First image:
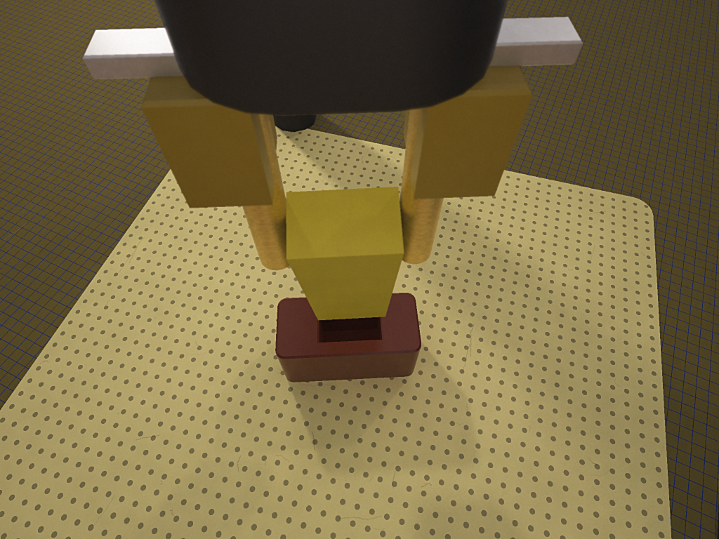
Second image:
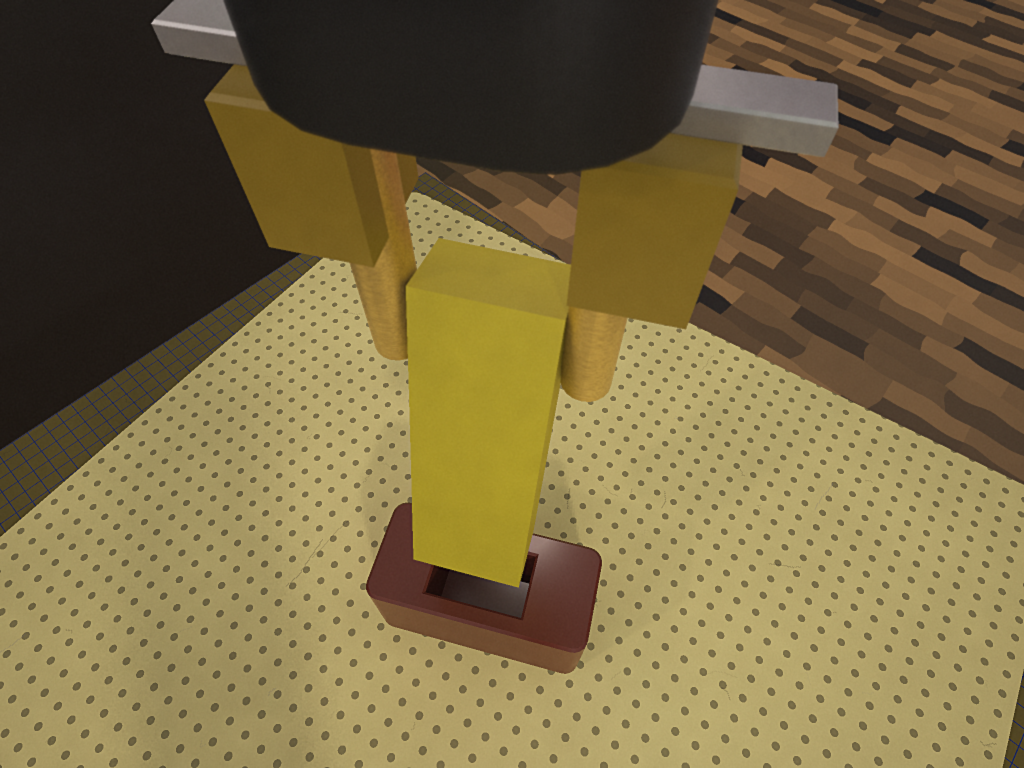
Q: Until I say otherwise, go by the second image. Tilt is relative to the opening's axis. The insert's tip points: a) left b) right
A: a
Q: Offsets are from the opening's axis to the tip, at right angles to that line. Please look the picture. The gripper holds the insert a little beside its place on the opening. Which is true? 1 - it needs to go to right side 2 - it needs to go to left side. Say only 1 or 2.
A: 1
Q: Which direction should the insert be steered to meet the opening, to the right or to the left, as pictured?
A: It should be steered to the right.
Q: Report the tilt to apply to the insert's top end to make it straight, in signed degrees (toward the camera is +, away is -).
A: +14°
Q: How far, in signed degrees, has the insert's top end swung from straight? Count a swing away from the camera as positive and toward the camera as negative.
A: +14°
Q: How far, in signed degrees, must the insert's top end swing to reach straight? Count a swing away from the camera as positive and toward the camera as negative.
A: -14°
